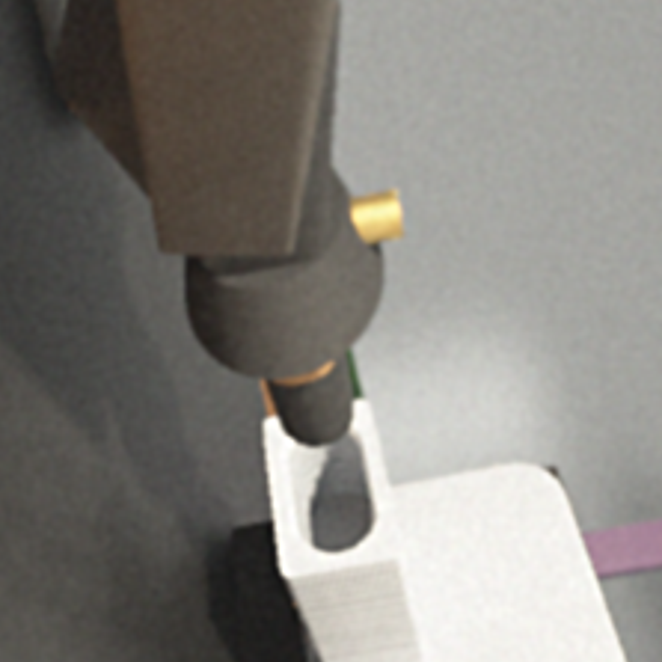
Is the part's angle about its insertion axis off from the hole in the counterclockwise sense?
No.

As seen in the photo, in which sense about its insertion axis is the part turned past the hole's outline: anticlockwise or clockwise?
clockwise

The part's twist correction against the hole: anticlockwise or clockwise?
The twist correction is anticlockwise.

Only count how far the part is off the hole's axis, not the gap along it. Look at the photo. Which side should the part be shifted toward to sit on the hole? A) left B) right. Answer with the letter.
A

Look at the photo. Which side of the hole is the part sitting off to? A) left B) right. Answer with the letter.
B
